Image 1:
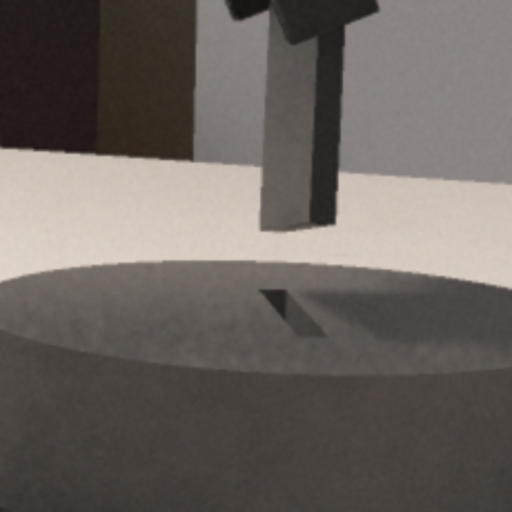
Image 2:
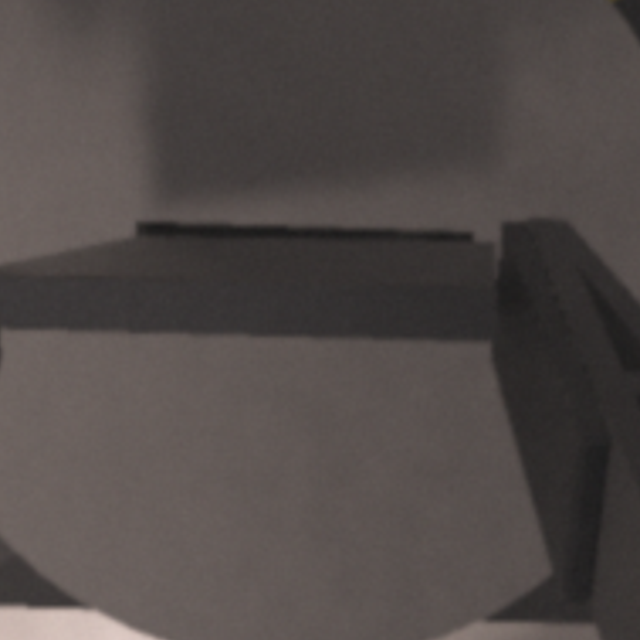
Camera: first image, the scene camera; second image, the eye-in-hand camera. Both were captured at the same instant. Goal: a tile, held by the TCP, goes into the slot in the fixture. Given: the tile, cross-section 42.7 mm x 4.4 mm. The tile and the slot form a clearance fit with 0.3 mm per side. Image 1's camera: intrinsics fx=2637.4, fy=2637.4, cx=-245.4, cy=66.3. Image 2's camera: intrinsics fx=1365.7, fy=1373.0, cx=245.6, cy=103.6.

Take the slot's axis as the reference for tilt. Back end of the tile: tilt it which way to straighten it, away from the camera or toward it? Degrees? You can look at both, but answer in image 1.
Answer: Toward the camera, 11°
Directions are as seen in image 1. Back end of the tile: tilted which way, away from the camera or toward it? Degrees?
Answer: Away from the camera, 11°
